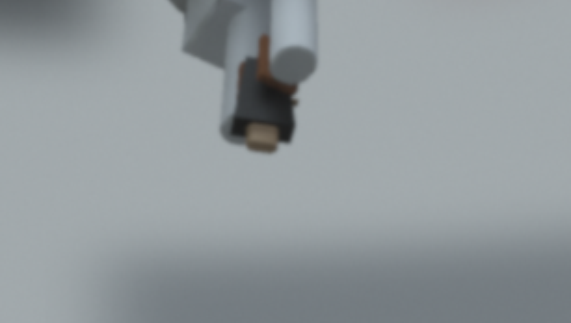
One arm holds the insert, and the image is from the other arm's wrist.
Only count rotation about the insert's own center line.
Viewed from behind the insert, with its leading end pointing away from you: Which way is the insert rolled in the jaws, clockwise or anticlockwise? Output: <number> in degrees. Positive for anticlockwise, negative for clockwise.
-20

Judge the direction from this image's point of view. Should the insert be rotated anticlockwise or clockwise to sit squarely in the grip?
Clockwise

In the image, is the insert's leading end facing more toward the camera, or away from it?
Toward

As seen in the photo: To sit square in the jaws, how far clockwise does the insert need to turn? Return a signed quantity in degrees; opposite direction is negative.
+20
